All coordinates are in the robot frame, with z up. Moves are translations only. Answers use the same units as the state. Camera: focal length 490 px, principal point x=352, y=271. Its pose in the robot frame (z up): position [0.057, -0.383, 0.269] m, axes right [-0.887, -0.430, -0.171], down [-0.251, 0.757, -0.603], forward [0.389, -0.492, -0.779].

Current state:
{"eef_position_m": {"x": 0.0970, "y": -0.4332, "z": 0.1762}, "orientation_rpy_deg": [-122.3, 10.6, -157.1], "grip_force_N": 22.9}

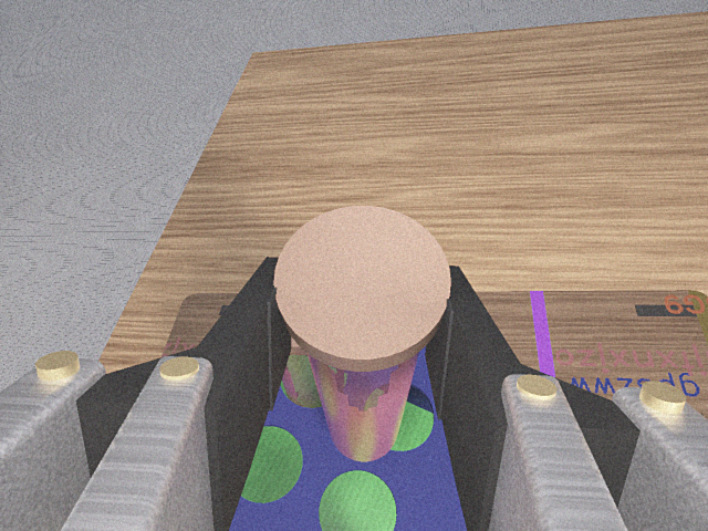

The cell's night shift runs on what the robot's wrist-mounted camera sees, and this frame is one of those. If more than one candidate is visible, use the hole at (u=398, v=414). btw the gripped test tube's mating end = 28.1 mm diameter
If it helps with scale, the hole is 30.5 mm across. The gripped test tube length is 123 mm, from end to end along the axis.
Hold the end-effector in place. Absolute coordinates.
{"x": 0.0970, "y": -0.4332, "z": 0.1762}
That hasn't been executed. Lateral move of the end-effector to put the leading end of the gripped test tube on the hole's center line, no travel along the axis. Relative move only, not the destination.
{"x": -0.0105, "y": -0.0134, "z": -0.0021}
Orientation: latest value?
[-122.3, 10.6, -157.1]
